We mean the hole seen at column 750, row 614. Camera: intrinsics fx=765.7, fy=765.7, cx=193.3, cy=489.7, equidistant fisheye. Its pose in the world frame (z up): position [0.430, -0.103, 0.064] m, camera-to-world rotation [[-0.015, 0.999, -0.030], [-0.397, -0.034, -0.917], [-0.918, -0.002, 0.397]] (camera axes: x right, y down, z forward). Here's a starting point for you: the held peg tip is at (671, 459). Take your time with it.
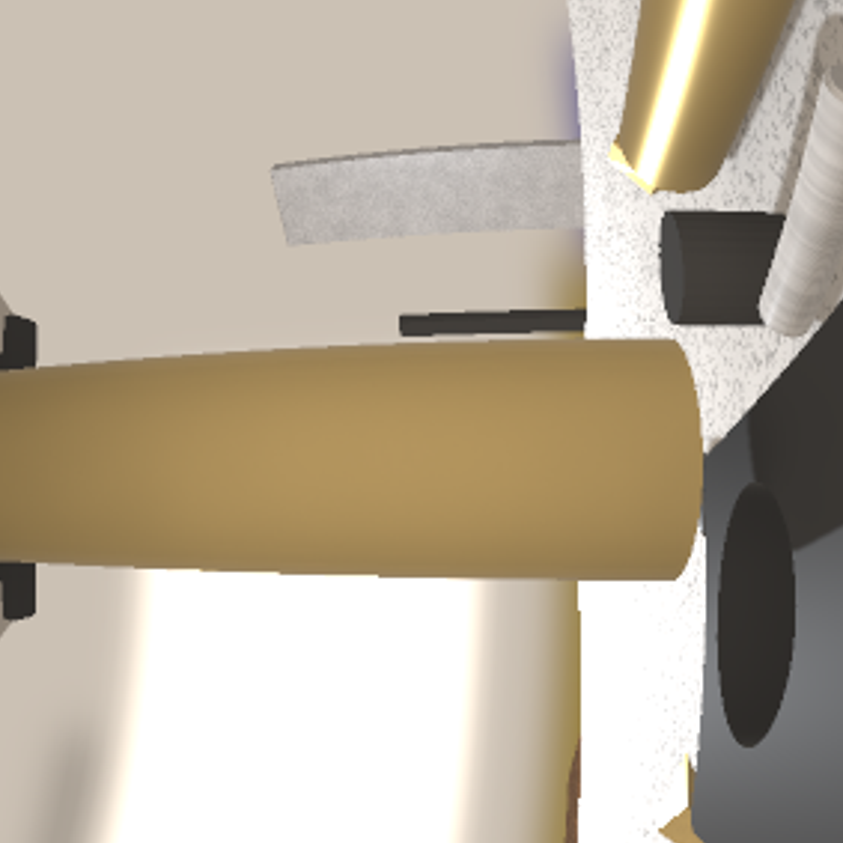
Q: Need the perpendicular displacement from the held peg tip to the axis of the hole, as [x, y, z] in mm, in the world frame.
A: [17.6, 6.4, 0.0]
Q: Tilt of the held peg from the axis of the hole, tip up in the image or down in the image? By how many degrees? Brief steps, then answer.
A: Tip at (671, 459)
50 mm back along its center line: (271, 461)
If it were straight, that would be at (274, 461)
The difference has a component of 1.2 px down in the image
At about 7.8 px/mm, that's 1.2 / 7.8 = 0.2 mm
Its back end leans asin(0.2 / 50) = 0° that way
Answer: 0°
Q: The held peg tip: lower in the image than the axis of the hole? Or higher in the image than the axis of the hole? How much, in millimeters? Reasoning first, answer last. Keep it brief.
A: Tip at (671, 459), hole at (750, 614)
Gap along the axis ≈ 8.7 mm
Pushed straight in, it lands at (737, 459)
Its miss has a component of 155.3 px up in the image
Scale that way ≈ 8.78 px/mm
Offset = 155.3 / 8.78 = 17.7 mm
Answer: higher, 17.7 mm
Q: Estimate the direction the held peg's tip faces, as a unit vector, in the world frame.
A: [0.00, -0.03, -1.00]
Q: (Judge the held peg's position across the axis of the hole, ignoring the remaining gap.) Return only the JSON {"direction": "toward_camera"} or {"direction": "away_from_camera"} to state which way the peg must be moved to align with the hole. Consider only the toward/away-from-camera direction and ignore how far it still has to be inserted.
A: {"direction": "toward_camera"}
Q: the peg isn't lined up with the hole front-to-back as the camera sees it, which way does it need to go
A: forward, toward the camera
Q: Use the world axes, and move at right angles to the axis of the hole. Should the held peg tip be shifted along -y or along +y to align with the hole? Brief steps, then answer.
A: Move down in the image ≈ 17.7 mm, along [1.00, 0.02, 0.00]
Move farther from the camera ≈ -6.0 mm, along [0.02, -1.00, 0.00]
y: 17.7 × 0.02 + -6.0 × -1.0 = 6.4 mm
Answer: +y
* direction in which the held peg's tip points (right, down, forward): [0.93, 0.00, -0.37]
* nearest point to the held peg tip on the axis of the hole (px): (680, 615)
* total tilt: 2°
